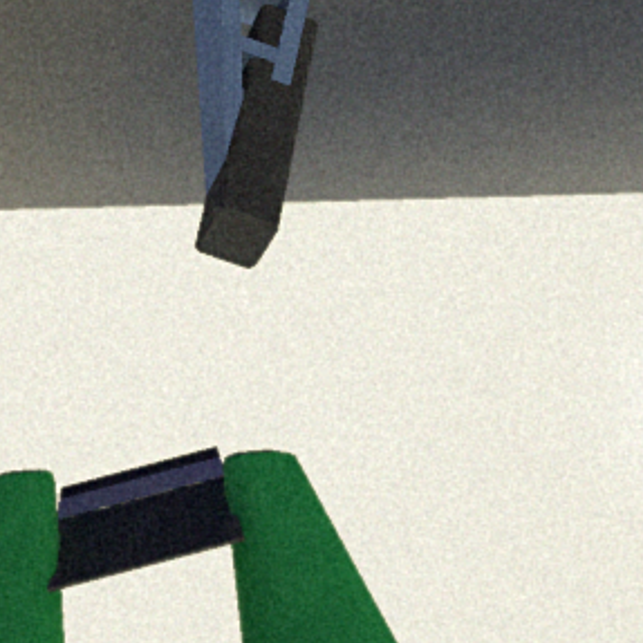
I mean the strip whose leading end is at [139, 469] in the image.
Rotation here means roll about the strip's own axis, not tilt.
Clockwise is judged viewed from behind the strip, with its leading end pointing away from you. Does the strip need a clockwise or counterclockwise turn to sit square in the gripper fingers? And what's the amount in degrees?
10 degrees clockwise
